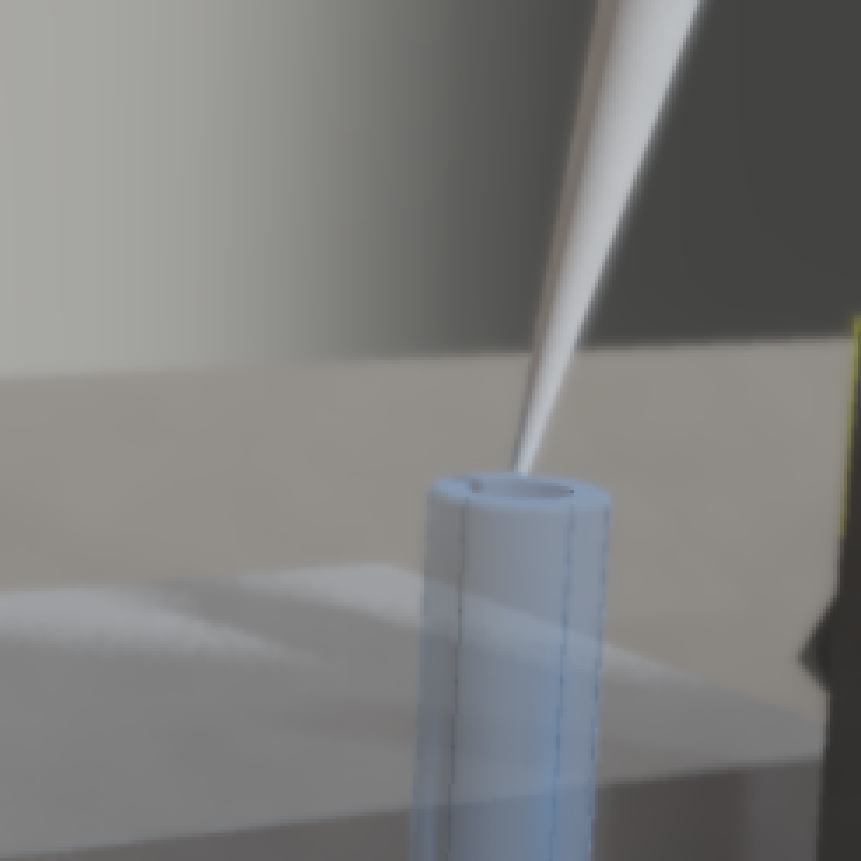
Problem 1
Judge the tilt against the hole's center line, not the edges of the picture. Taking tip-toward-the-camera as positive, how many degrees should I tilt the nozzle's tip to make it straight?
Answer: 7 degrees

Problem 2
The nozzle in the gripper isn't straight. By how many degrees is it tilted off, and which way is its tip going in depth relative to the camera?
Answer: 7°, tip away from the camera

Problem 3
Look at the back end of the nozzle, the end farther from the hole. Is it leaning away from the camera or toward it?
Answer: Toward it

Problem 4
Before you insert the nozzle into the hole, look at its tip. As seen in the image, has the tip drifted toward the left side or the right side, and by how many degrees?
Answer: The left side, 12 degrees
